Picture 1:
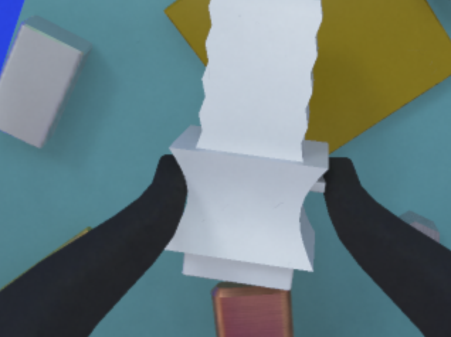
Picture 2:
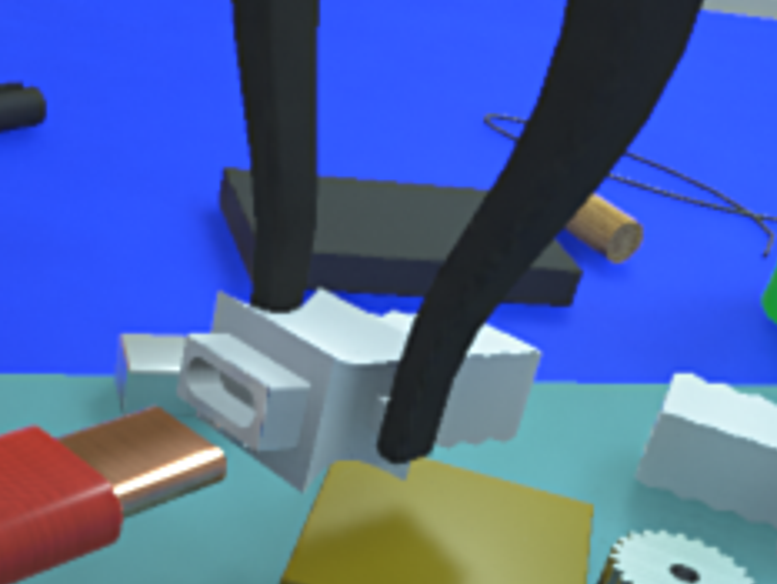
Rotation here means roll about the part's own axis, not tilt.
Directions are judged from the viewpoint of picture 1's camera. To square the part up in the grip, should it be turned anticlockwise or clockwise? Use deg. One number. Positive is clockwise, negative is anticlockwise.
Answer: -6
